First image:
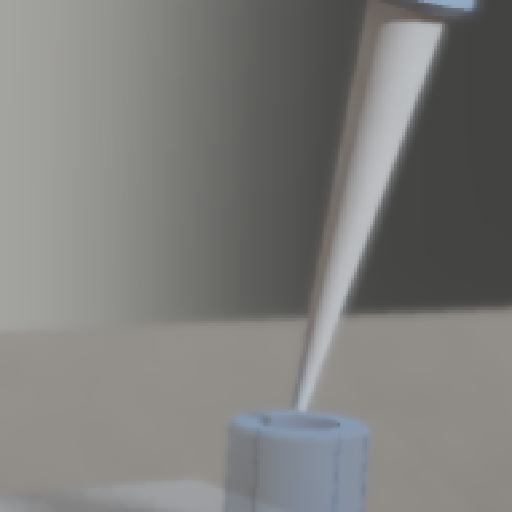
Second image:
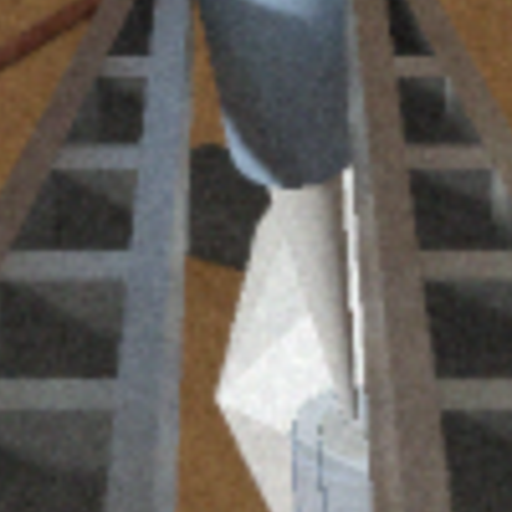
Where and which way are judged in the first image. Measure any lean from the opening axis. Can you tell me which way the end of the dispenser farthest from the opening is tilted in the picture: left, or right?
Right

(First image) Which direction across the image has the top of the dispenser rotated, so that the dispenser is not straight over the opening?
Right

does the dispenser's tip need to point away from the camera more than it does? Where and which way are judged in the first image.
no

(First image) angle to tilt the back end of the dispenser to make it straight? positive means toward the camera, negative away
-6.7°
